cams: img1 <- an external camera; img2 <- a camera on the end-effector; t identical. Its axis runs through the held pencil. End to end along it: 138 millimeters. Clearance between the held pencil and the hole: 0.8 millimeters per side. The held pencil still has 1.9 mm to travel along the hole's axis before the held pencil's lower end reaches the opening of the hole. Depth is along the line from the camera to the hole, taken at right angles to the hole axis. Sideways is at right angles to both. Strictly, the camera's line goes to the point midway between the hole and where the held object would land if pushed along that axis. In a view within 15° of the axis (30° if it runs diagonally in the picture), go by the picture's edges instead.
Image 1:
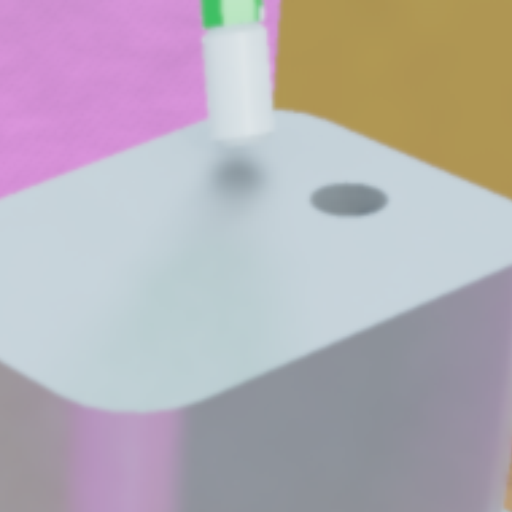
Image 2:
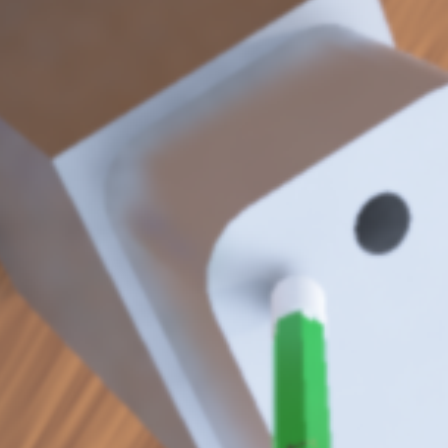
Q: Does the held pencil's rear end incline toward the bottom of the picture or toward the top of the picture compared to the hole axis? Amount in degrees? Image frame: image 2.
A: down, 14.8 degrees
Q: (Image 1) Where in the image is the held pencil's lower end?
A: (242, 144)
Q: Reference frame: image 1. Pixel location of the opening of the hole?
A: (348, 199)
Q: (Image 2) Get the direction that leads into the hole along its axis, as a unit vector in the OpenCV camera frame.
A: [-0.39, -0.48, 0.78]
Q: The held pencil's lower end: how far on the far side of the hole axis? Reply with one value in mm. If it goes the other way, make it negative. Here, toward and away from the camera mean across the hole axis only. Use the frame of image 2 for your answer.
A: -7
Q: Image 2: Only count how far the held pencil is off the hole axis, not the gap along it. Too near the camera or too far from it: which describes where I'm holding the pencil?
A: Too near the camera.
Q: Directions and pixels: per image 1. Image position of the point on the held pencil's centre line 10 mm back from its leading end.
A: (236, 58)
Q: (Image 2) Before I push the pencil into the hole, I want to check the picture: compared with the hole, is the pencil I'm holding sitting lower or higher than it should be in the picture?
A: lower
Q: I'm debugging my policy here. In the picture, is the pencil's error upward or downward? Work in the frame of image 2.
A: Downward
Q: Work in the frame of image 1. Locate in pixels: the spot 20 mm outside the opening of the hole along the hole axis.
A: (365, 33)
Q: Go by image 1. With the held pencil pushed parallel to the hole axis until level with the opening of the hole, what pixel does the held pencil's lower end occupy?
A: (241, 159)
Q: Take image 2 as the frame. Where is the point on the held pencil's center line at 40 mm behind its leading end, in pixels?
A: (300, 415)
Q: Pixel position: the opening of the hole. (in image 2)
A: (382, 224)
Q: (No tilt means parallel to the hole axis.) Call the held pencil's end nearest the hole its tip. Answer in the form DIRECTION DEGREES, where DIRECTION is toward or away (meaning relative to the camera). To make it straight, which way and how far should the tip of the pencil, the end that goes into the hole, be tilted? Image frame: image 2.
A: toward 20.3
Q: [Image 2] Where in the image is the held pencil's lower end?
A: (297, 298)
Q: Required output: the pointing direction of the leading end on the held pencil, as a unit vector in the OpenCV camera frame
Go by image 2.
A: [0.03, -0.53, 0.85]
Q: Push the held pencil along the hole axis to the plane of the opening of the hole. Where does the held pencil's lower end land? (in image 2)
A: (291, 294)
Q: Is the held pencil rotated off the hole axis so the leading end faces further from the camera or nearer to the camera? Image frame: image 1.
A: nearer
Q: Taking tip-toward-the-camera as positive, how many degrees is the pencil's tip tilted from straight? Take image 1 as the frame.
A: 23.3 degrees
